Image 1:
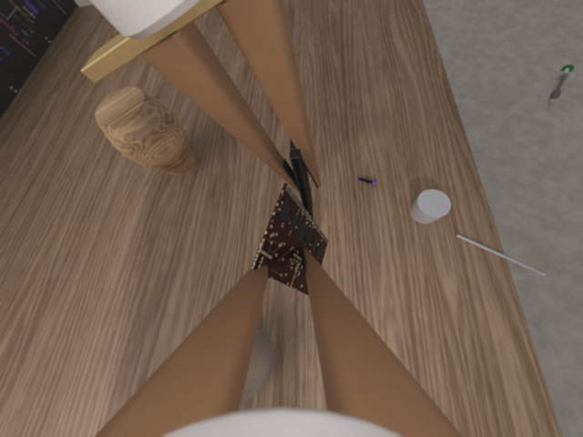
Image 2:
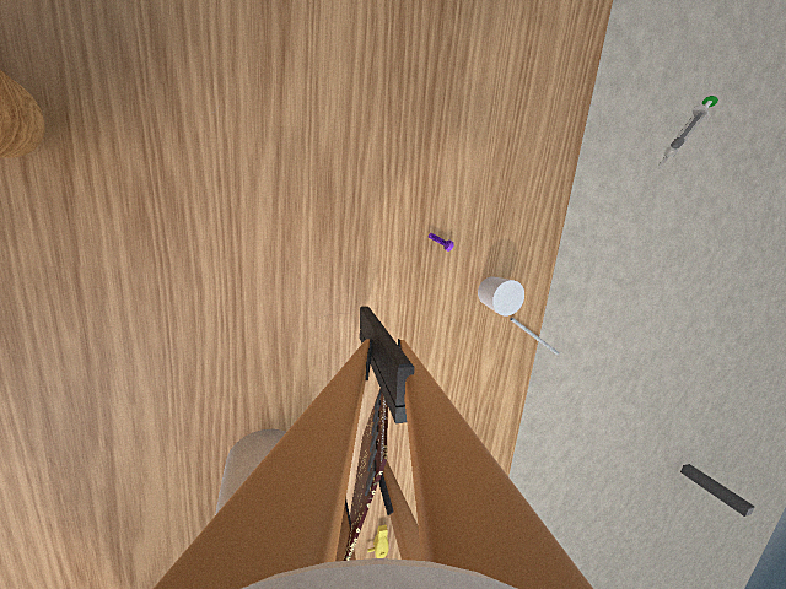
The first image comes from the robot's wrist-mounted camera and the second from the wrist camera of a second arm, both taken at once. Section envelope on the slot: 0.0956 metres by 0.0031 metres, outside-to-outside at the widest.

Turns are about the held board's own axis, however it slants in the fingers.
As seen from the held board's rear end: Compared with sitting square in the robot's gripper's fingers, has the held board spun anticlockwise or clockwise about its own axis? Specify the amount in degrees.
27 degrees anticlockwise
